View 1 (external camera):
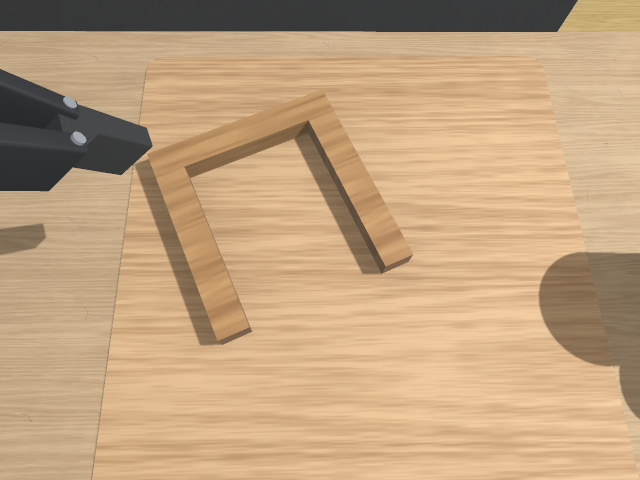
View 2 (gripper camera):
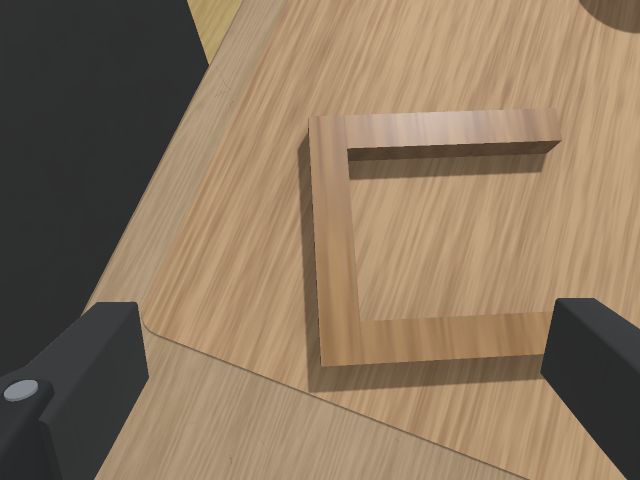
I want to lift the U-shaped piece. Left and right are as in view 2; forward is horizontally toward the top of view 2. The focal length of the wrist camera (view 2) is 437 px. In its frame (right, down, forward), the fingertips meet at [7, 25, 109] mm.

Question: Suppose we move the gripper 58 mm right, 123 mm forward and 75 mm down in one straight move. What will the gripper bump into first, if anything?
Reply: Nothing
